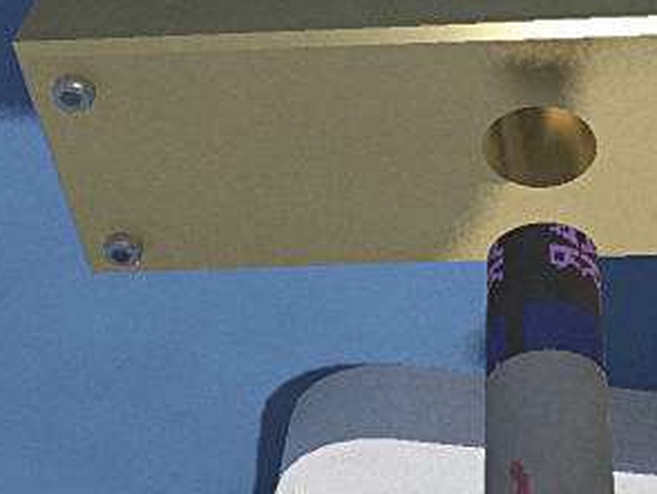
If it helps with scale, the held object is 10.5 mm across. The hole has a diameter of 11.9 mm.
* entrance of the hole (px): (539, 147)
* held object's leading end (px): (542, 254)
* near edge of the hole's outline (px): (540, 106)
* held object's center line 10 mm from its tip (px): (545, 361)
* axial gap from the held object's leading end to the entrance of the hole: 11.5 mm
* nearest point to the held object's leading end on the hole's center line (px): (537, 248)
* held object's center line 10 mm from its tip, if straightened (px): (541, 357)
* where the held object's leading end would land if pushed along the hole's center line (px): (544, 153)

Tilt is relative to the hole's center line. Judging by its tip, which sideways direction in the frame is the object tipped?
Left

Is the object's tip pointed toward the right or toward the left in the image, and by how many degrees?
Toward the left, 2°

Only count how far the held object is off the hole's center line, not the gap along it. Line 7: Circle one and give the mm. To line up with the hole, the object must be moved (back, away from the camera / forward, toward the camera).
Forward, toward the camera, 0.8 mm

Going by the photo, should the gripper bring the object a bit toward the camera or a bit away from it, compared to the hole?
A bit toward the camera, 0.8 mm.

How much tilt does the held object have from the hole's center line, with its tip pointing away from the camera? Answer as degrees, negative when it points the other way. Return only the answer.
-3
